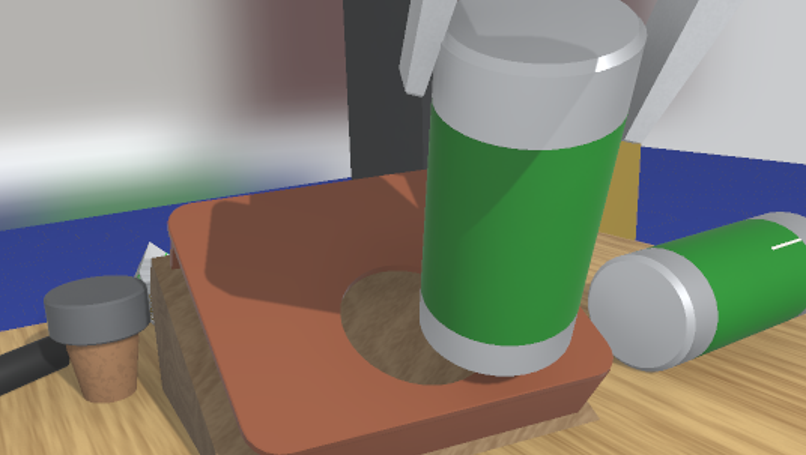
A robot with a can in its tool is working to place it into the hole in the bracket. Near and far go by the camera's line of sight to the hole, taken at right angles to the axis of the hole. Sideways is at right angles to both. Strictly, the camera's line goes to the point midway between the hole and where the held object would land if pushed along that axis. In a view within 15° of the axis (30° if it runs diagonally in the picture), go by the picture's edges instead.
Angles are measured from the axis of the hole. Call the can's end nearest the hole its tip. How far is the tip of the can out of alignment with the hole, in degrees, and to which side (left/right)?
13 degrees, right
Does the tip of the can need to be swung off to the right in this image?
No.
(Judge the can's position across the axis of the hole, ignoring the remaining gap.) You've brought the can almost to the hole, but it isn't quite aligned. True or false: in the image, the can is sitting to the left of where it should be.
False
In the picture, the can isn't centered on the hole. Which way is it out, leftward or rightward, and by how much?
Rightward, 22 mm
